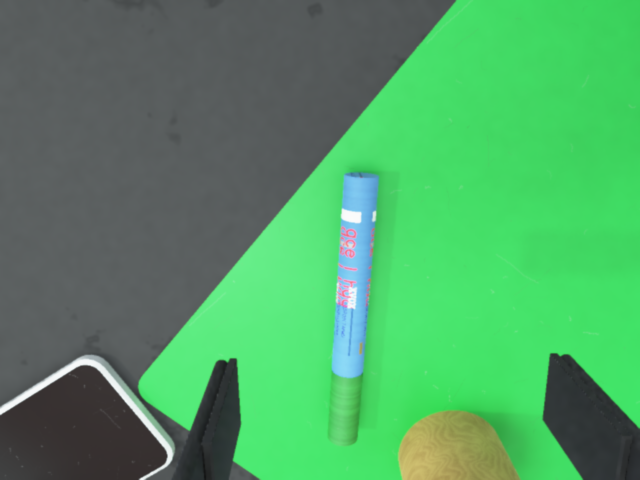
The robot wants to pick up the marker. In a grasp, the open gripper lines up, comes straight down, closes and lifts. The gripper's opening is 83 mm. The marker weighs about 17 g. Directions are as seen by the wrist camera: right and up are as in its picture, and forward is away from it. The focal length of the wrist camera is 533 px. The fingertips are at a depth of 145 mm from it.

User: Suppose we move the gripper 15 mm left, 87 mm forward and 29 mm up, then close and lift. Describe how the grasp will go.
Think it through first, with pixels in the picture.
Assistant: Open fingertips: [235, 267] and [426, 263]
Their height above the table: 32 mm
Way in: clear.
Between the pads: nothing. They close 16 mm short of it.
Answer: The fingers miss it, and close on air.

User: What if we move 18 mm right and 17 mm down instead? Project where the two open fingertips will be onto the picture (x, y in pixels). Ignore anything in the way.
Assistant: [305, 454] and [610, 449]

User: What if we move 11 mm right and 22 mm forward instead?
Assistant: [286, 372] and [551, 368]
